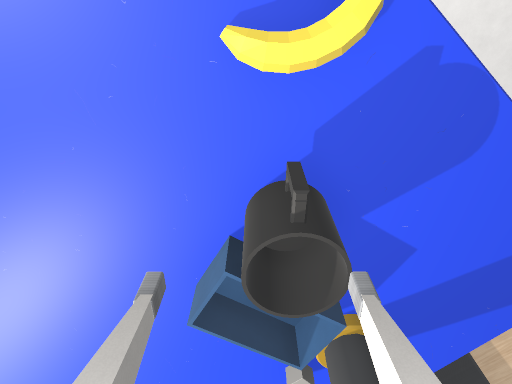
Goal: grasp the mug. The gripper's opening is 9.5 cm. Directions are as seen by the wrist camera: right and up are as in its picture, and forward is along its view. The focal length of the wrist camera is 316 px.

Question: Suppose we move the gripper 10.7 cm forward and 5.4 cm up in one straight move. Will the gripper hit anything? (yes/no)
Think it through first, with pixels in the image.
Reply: Path of the gripper's tip: (256, 280) to (256, 181)
Height above the table: 15.8 cm to 3.9 cm
Nothing is in the way.
Answer: no

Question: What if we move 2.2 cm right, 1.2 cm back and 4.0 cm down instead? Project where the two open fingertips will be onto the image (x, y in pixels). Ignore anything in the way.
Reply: (204, 369) and (403, 370)

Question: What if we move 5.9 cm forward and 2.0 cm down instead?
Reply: (190, 285) and (324, 285)

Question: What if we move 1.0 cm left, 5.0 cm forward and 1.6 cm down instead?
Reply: (171, 282) and (311, 282)

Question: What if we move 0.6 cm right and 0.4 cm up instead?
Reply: (176, 273) and (360, 273)
